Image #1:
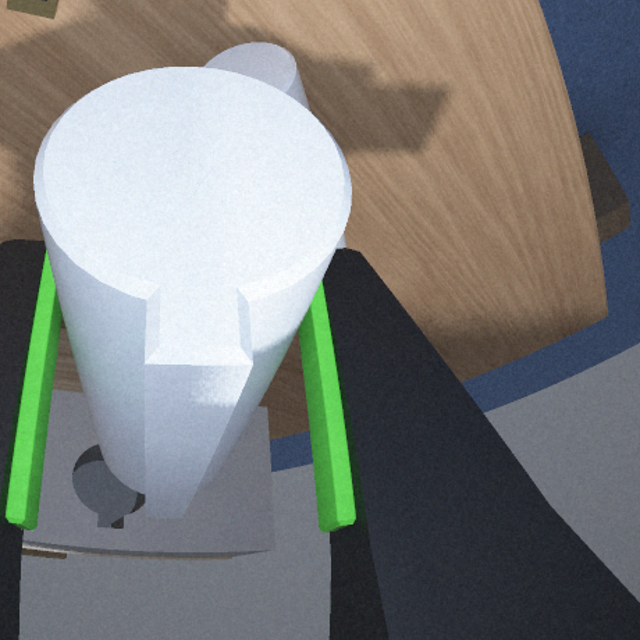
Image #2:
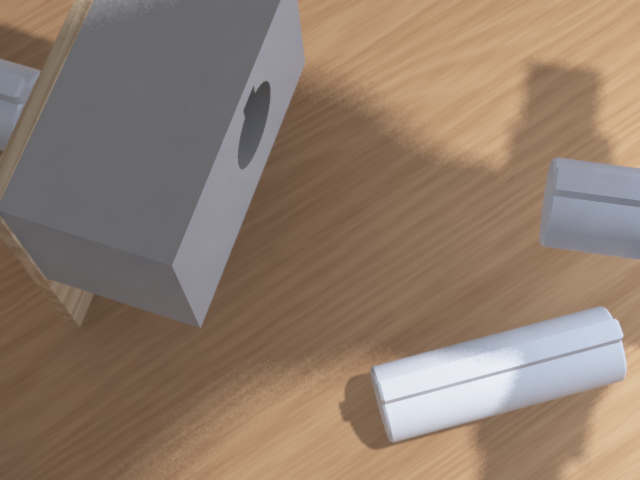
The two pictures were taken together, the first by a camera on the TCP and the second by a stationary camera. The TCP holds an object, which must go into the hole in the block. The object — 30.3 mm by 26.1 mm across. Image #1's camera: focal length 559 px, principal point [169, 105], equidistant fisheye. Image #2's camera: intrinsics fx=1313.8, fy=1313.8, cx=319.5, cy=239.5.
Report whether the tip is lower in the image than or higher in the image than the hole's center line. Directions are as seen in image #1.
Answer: lower
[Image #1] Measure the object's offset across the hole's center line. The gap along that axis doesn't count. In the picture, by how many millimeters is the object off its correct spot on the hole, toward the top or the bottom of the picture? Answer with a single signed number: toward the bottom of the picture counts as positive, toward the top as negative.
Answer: +6.3 mm
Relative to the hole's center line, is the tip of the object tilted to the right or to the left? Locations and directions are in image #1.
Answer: right
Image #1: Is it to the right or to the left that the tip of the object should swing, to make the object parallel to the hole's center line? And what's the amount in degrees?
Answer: 10° left
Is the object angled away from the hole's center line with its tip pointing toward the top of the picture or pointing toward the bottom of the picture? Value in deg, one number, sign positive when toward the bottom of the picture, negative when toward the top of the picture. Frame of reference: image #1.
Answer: 1
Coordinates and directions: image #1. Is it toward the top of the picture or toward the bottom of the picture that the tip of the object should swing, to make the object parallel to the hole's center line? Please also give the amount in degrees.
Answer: 1° up
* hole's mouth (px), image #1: [113, 479]
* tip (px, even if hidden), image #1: [165, 437]
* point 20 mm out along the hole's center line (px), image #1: [120, 469]
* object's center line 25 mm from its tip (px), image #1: [170, 397]
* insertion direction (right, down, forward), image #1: [-0.21, 0.73, 0.65]
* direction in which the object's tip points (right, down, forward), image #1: [-0.04, 0.76, 0.65]
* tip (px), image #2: [546, 201]
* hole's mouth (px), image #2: [254, 125]
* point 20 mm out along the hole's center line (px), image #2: [316, 143]
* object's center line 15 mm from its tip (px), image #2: [598, 208]
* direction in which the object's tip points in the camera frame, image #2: [-0.99, -0.14, 0.09]
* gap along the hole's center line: 91.0 mm
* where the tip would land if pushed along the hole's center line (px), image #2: [252, 115]
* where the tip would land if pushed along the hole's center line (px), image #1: [111, 495]
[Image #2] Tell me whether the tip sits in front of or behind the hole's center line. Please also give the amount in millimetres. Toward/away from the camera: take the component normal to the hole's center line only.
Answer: 5.6 mm in front
